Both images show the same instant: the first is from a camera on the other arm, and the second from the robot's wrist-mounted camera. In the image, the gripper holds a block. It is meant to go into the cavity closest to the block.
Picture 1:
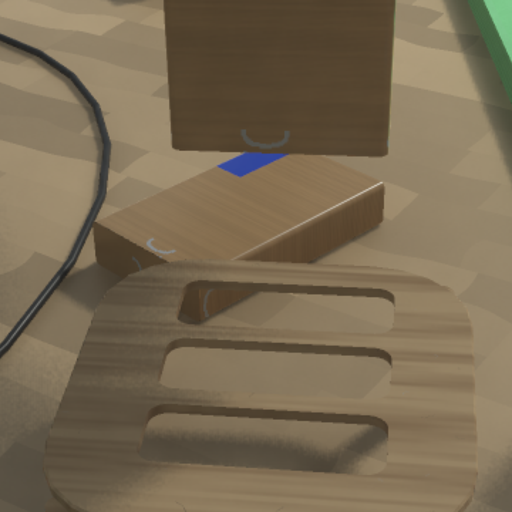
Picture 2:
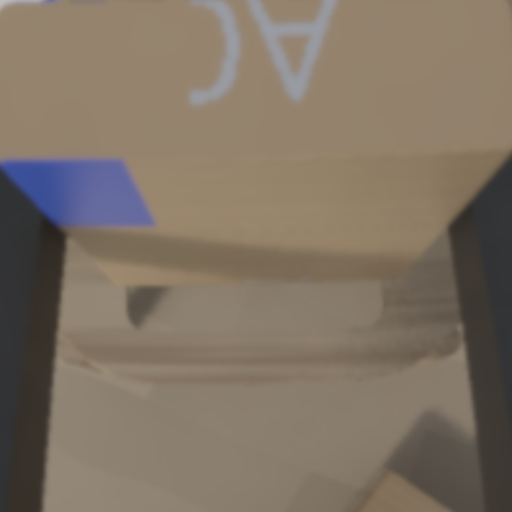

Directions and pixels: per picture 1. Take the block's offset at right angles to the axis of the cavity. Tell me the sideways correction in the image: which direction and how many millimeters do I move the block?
Right, 0.8 mm

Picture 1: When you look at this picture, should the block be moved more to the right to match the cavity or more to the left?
right

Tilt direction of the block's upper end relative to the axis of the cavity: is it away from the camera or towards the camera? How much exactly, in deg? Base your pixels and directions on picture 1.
0 degrees

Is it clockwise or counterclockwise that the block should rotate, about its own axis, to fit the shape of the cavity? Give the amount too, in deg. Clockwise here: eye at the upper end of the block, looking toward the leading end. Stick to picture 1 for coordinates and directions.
0 degrees
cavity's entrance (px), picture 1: (285, 306)
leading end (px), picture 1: (281, 138)
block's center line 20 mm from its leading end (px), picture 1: (280, 23)
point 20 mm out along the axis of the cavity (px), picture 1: (286, 210)
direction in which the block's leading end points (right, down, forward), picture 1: [0.03, 0.81, 0.59]
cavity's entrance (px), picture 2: (254, 282)
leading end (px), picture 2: (257, 238)
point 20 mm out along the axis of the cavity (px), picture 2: (253, 262)
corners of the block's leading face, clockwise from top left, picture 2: (111, 194), (401, 187), (407, 278), (109, 285)
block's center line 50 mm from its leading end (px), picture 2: (254, 116)
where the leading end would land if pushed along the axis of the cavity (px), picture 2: (259, 277)
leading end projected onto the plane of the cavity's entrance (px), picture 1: (281, 308)

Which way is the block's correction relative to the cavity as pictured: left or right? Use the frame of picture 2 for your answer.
Left

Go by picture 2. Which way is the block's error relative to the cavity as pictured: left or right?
Right
